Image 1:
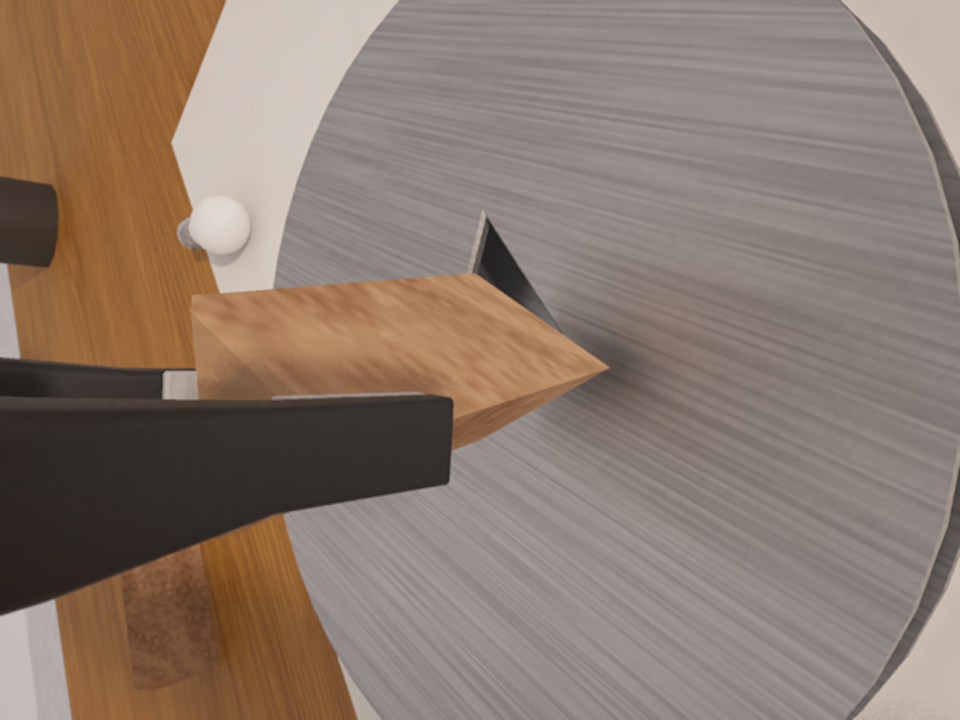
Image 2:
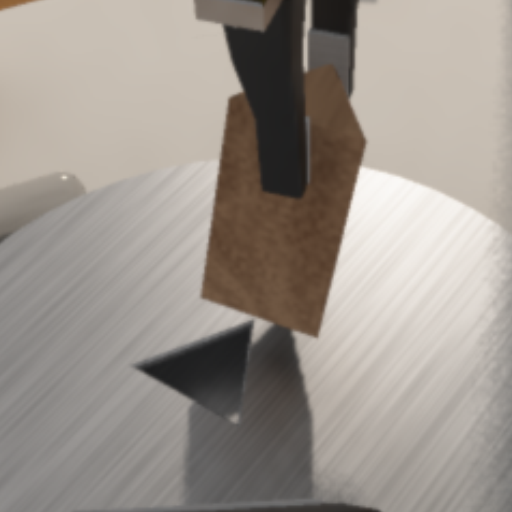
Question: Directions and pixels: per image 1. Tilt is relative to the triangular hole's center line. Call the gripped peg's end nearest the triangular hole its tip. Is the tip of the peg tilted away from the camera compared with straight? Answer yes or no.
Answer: yes
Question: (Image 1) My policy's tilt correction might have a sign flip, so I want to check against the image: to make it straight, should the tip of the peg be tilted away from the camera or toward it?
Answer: The tip should be tilted toward the camera.
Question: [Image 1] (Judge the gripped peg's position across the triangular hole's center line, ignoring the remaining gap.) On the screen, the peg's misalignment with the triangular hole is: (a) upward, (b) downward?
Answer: (b) downward
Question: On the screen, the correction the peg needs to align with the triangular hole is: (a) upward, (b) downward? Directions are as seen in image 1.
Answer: (a) upward
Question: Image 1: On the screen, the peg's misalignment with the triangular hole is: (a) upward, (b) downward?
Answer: (b) downward
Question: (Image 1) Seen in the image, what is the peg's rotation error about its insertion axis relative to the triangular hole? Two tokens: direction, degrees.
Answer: anticlockwise 16
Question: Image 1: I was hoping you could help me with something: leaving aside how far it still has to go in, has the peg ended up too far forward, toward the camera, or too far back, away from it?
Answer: forward
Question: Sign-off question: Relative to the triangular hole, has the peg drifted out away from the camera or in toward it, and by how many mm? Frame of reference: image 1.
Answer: In toward the camera, 20.8 mm
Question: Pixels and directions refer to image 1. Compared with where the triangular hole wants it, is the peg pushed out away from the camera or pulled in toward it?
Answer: Pulled in
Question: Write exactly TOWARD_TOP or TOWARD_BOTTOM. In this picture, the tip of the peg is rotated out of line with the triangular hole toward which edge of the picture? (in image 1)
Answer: TOWARD_TOP
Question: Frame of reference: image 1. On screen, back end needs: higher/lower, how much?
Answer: Higher, 8°
